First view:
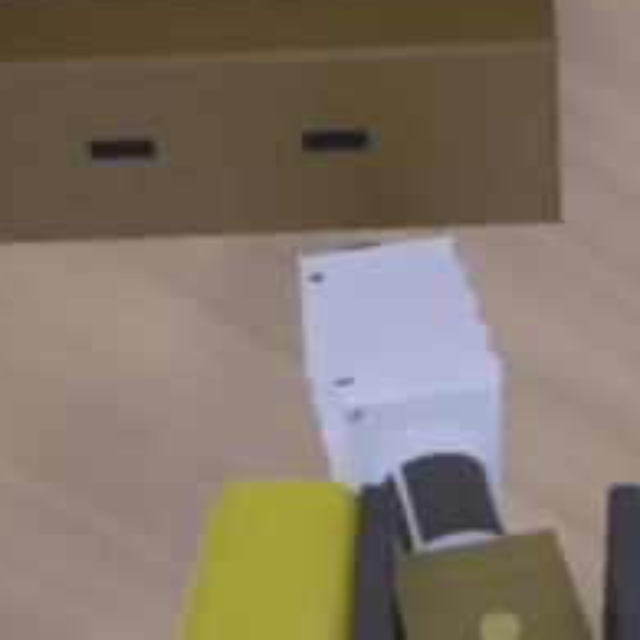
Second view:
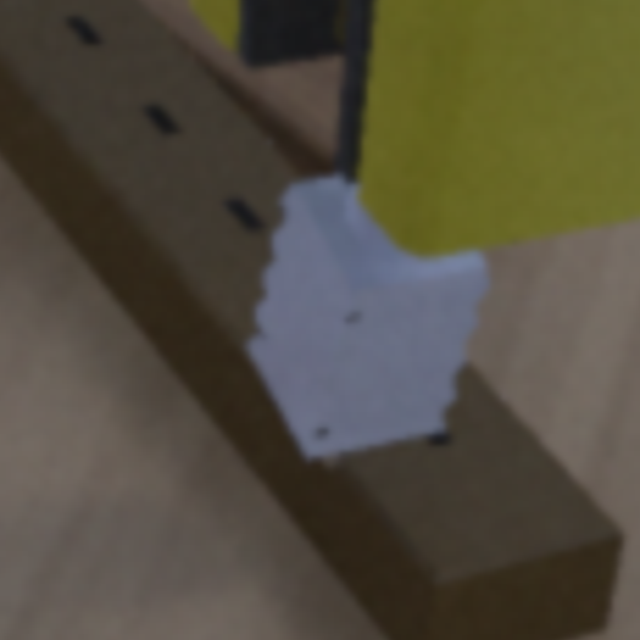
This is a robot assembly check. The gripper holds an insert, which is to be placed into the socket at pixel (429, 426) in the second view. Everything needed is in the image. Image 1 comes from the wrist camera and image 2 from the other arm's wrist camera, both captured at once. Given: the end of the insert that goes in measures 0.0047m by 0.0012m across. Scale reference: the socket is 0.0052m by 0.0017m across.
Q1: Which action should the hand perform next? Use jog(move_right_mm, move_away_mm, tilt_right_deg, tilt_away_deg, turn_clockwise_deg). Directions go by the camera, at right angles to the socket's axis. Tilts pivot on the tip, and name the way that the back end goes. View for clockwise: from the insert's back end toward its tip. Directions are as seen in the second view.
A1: jog(8.3, 6.7, -7, 11, -2)

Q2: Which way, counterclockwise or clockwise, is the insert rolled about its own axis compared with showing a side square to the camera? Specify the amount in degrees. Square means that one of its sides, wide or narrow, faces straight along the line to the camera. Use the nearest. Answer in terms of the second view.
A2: Can't tell exactly from this view: probably between 6° counterclockwise and 47° counterclockwise. I'd look again from closer, or from another side.
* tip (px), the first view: [359, 247]
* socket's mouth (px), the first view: [334, 141]
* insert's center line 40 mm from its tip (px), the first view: [468, 593]
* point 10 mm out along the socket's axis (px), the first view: [328, 215]
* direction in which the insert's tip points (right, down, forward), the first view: [-0.23, -0.51, 0.83]
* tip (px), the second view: [326, 458]
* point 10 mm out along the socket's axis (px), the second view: [441, 325]
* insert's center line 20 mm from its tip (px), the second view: [374, 282]
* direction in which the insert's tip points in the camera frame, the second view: [-0.20, 0.51, 0.84]
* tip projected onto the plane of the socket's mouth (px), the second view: [326, 462]
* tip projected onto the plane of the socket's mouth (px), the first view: [360, 244]

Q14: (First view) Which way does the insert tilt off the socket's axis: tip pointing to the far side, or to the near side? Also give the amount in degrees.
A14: far side, 2°
